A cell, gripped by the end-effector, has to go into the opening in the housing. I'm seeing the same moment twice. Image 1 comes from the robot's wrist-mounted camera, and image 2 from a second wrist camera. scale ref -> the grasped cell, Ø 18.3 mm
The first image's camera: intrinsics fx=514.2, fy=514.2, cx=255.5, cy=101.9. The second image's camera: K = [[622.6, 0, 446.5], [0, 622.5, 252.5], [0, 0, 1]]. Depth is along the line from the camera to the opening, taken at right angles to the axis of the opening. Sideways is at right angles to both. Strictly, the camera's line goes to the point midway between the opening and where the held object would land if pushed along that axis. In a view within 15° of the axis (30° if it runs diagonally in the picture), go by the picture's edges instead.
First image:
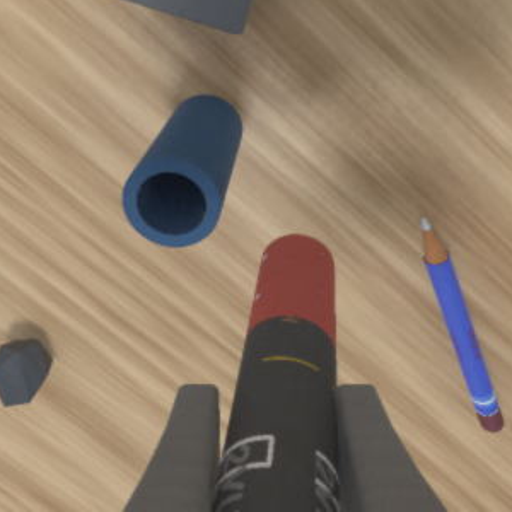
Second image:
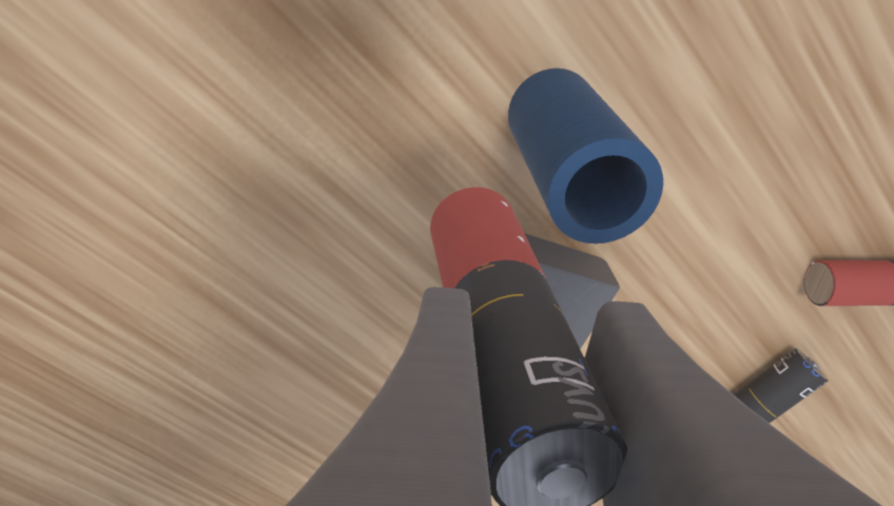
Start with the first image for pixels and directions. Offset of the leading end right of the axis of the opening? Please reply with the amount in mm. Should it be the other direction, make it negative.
+37
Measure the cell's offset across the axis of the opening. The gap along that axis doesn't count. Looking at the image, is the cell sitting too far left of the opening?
No
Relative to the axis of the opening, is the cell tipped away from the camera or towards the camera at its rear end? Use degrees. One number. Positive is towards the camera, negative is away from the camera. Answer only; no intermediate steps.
-1
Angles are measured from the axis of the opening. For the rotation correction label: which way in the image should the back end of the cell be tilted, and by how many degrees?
Right, 3°
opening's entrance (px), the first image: [171, 204]
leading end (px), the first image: [297, 264]
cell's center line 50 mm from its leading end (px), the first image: [280, 460]
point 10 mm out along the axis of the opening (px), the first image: [162, 222]
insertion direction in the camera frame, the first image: [0.08, -0.31, 0.95]
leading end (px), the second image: [472, 224]
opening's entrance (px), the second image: [605, 193]
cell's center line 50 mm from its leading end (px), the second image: [530, 390]
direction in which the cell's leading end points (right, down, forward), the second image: [-0.14, -0.52, 0.84]
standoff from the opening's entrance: 23 mm
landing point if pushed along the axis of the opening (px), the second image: [461, 178]
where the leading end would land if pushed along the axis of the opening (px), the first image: [298, 216]
